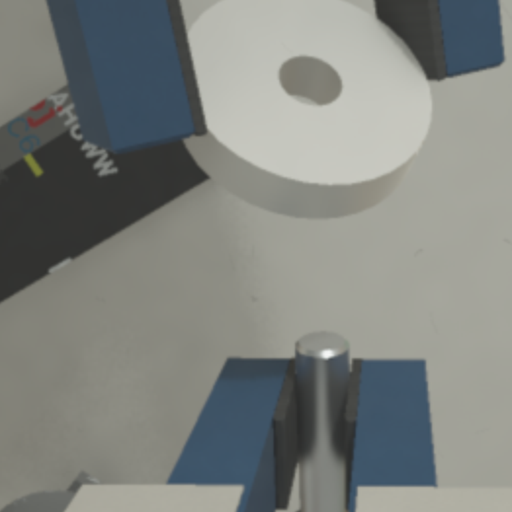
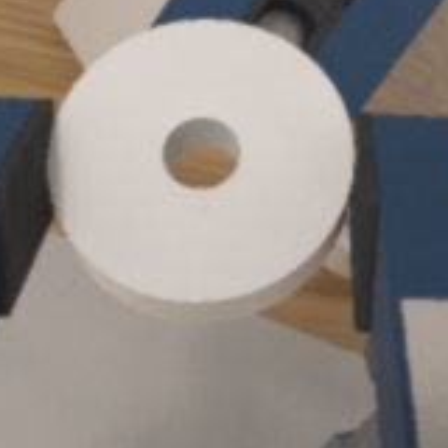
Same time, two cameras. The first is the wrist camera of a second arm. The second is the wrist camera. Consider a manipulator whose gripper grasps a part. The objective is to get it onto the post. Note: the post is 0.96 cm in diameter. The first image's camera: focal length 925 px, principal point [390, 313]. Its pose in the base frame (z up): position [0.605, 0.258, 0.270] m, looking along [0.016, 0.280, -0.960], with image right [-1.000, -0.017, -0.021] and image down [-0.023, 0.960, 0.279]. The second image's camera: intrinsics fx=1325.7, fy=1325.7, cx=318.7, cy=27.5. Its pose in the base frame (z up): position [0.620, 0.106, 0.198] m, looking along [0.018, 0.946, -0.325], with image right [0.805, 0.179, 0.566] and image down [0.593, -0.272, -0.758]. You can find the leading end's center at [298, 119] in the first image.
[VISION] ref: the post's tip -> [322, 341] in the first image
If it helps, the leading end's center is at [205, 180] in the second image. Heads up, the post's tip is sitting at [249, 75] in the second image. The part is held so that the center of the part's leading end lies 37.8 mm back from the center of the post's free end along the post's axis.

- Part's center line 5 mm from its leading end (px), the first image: [304, 99]
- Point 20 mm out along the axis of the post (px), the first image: [320, 233]
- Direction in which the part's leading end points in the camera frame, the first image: [-0.28, 0.48, 0.83]
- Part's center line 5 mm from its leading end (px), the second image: [203, 166]
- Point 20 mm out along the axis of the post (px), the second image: [228, 102]
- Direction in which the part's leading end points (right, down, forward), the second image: [-0.02, 0.48, 0.88]
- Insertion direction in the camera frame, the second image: [0.10, -0.17, 0.98]
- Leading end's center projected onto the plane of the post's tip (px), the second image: [248, 116]
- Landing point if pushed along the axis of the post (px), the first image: [304, 326]
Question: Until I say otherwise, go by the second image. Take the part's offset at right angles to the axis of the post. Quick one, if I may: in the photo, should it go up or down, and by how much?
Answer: Up, 6.9 mm
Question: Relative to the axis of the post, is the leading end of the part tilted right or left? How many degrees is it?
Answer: Left, 6°
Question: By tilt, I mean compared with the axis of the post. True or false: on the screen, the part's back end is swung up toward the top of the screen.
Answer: True
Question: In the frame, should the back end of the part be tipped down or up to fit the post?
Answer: down
